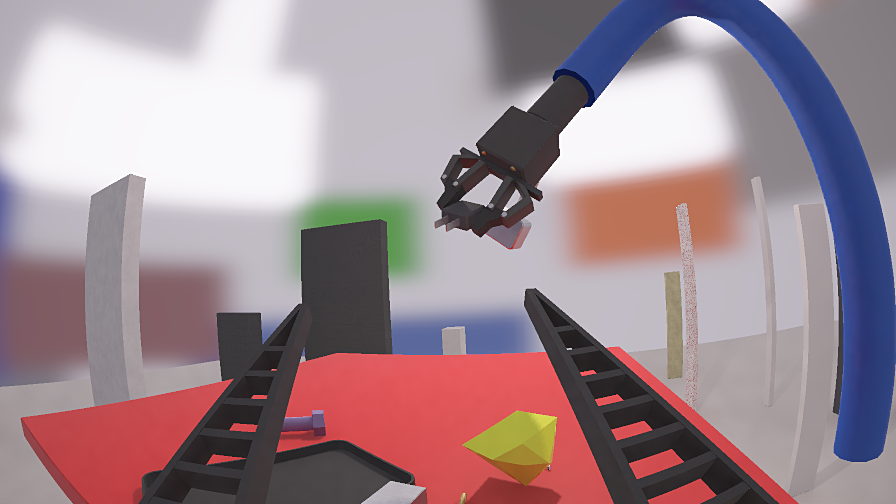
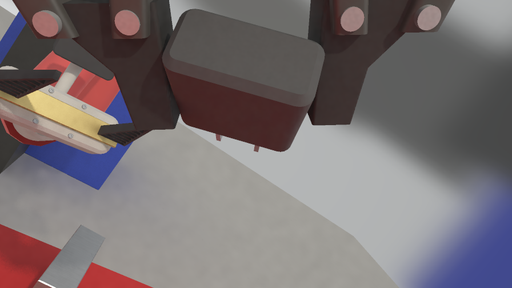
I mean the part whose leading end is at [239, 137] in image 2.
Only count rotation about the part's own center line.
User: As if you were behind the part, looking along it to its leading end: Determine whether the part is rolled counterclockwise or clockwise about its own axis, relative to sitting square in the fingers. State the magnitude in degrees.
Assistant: 18° clockwise

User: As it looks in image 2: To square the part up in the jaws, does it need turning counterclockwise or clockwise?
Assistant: counterclockwise

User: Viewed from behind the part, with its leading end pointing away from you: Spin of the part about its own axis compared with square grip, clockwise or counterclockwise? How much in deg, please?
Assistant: 18° clockwise

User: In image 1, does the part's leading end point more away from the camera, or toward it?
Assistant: toward

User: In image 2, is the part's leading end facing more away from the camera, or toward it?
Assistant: away
